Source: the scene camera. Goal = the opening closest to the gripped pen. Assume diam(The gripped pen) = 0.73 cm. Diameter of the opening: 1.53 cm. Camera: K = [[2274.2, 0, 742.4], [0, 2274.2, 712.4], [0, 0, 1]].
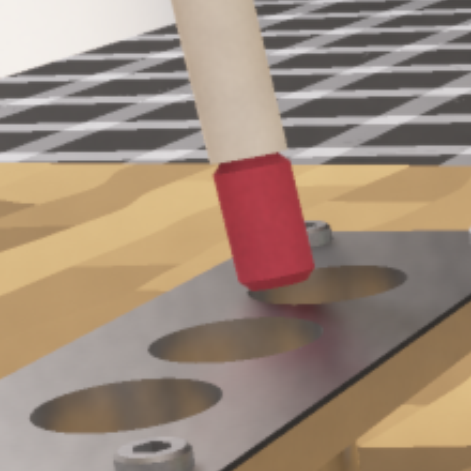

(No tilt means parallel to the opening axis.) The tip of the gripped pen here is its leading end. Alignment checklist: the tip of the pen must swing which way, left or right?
left
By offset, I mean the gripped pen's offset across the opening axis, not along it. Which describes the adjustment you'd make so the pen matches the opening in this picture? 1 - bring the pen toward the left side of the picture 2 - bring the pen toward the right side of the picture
2
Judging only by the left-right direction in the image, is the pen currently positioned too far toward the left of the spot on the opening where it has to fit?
Yes
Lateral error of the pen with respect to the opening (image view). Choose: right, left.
Left
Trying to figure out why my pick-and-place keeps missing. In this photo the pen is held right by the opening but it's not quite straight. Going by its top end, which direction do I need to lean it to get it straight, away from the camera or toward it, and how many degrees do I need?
Toward the camera, 8°
